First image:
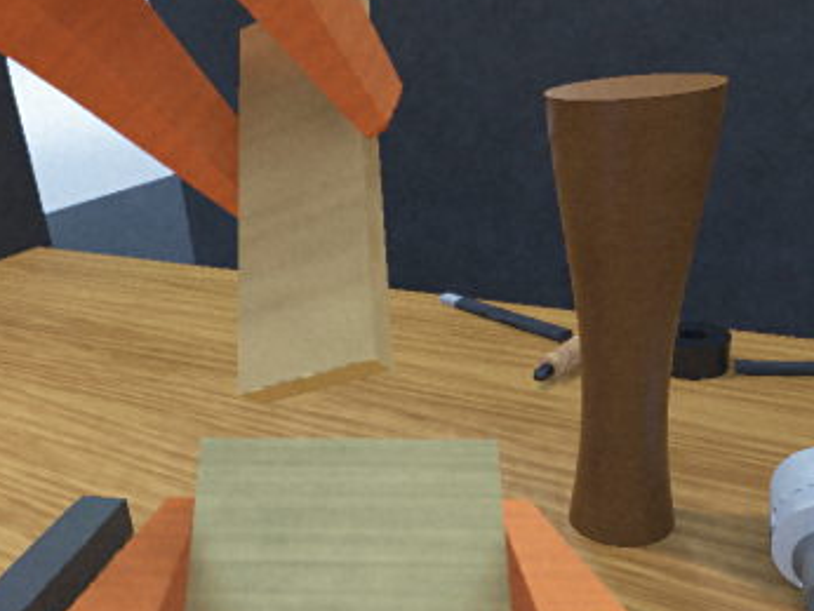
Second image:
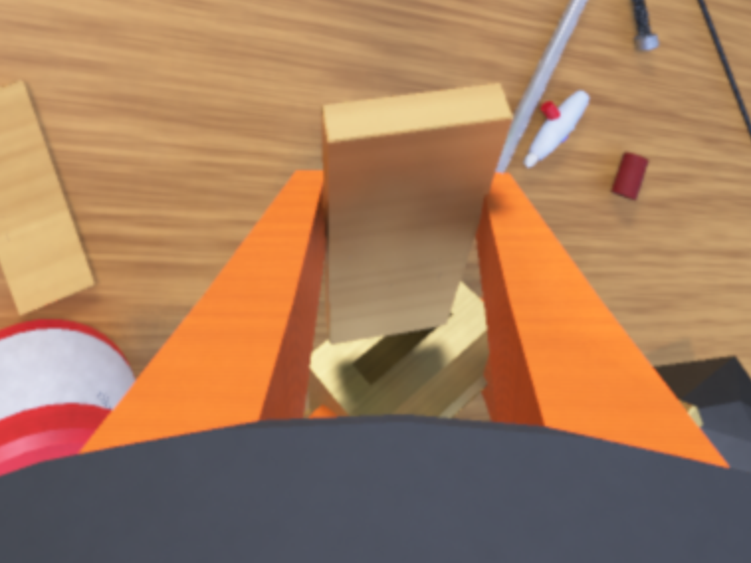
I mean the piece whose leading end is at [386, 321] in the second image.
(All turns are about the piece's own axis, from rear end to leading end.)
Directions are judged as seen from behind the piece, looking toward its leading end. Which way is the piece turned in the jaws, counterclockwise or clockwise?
Counterclockwise

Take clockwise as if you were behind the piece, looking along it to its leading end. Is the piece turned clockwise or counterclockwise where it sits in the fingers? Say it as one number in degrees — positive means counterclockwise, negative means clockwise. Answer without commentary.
12

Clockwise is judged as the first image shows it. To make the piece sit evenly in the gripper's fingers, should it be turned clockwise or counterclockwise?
Counterclockwise
